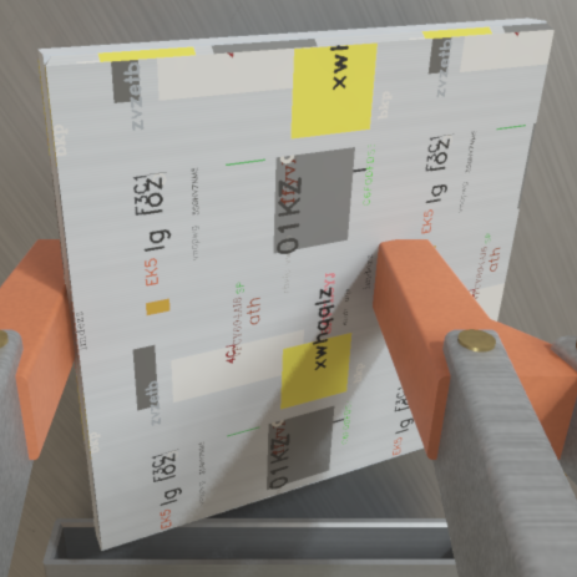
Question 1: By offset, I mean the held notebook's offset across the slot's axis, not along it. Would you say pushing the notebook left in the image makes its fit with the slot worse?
No
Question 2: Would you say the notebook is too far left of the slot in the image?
No
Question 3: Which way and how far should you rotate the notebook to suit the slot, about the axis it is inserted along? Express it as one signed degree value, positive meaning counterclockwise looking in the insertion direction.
-23.0°
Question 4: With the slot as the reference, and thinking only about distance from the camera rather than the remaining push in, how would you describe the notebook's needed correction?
Closer to the camera
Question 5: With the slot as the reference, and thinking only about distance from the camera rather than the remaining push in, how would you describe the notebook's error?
Further from the camera than the target
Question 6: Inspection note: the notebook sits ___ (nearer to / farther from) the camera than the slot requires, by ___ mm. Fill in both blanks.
Farther from, 6.6 mm
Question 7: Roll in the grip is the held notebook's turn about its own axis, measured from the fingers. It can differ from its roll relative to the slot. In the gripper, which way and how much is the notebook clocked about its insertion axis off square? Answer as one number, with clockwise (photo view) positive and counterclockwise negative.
-23.0°
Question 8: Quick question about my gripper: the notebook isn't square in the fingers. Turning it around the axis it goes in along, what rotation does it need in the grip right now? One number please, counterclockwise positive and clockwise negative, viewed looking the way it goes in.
-23.0°
